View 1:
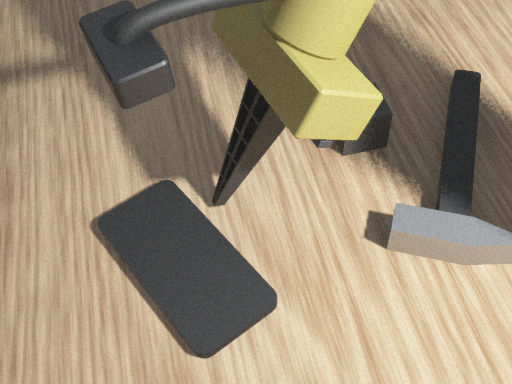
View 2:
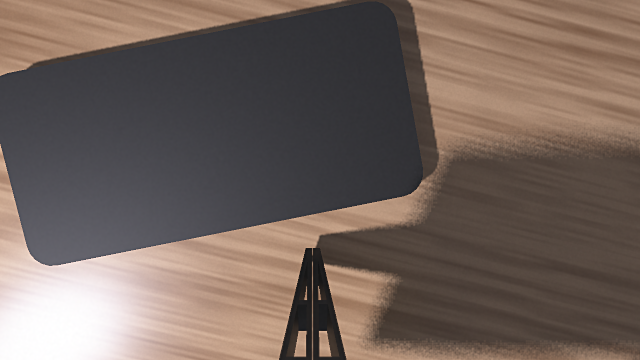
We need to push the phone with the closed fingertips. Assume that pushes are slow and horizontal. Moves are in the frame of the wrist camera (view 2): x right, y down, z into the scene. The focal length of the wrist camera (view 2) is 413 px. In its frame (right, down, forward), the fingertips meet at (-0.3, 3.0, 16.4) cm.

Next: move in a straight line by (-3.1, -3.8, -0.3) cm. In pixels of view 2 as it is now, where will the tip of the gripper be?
(231, 160)

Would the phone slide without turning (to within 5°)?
Yes

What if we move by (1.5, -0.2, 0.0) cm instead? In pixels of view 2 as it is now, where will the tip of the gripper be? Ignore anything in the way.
(351, 252)

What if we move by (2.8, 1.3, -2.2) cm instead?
(394, 306)
